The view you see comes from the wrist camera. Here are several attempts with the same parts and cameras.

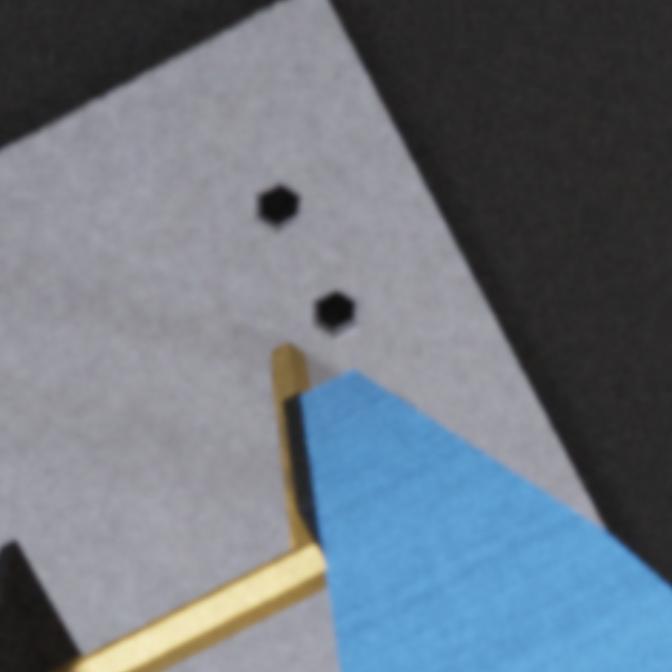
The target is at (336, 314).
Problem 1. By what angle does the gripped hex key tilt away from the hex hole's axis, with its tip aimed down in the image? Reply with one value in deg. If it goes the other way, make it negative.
0
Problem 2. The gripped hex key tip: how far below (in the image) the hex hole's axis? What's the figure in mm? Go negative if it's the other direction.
+3.6
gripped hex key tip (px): (287, 359)
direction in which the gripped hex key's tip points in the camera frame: [0.00, -0.19, 0.98]

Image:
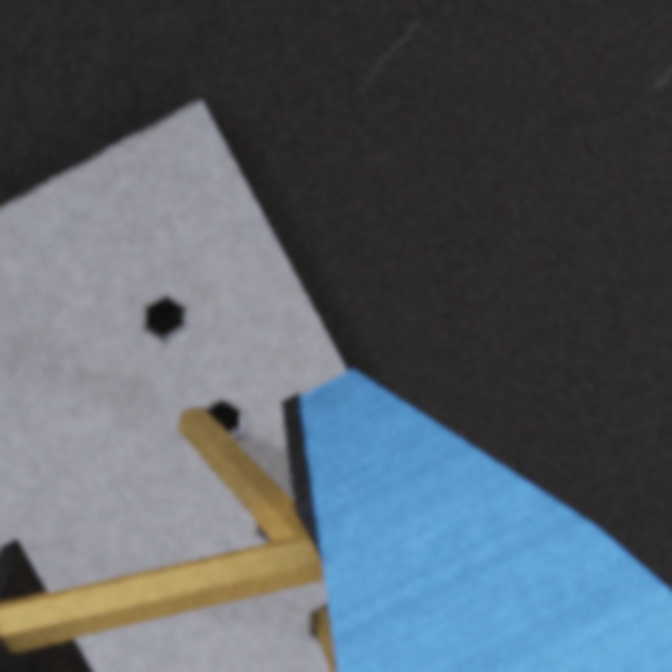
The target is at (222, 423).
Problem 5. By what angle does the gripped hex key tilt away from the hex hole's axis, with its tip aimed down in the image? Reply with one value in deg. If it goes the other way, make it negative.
+4
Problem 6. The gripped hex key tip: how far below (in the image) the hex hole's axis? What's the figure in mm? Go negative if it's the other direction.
-0.9
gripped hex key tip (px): (194, 423)
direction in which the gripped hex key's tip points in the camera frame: [-0.13, -0.09, 0.99]

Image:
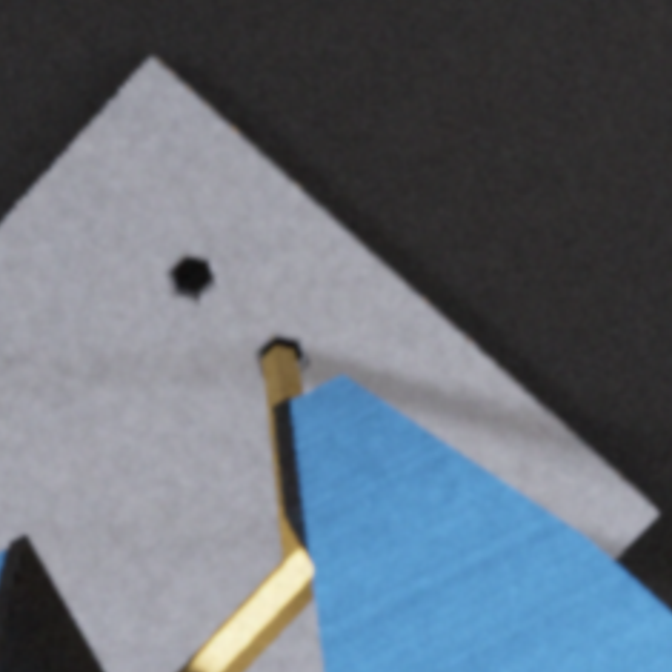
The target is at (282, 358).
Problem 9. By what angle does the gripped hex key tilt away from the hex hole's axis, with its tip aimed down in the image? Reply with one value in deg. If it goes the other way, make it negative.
0
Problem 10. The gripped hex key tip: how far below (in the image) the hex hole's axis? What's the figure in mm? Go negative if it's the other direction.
0.0
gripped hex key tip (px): (280, 363)
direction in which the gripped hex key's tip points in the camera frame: [0.00, -0.19, 0.98]

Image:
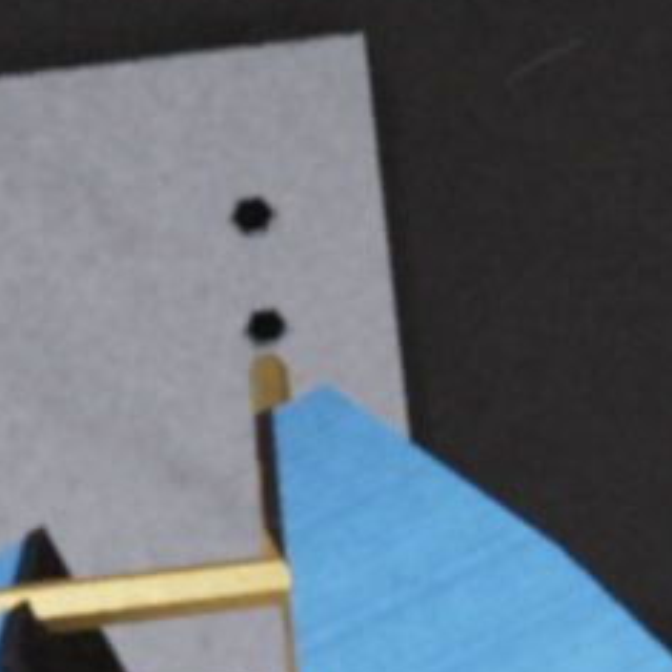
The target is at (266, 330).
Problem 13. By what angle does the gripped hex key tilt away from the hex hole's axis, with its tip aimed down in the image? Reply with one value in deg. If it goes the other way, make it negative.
0
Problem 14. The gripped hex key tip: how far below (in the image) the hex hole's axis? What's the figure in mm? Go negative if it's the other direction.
+0.1
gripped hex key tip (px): (267, 368)
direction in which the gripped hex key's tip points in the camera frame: [0.00, -0.20, 0.98]

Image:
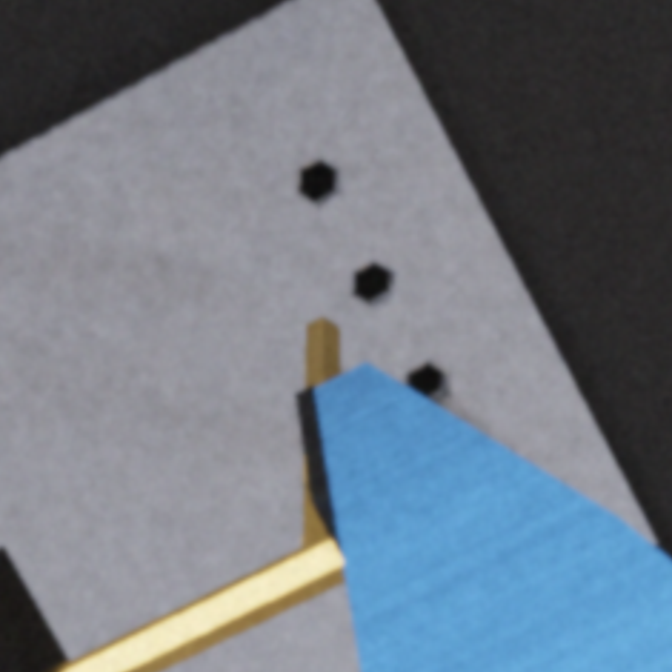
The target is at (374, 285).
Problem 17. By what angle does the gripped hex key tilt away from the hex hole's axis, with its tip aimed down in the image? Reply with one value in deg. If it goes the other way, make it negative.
-4
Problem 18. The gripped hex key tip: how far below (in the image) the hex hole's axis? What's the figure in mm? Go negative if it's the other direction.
+2.4
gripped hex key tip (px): (322, 334)
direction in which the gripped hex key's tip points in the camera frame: [0.04, -0.23, 0.97]
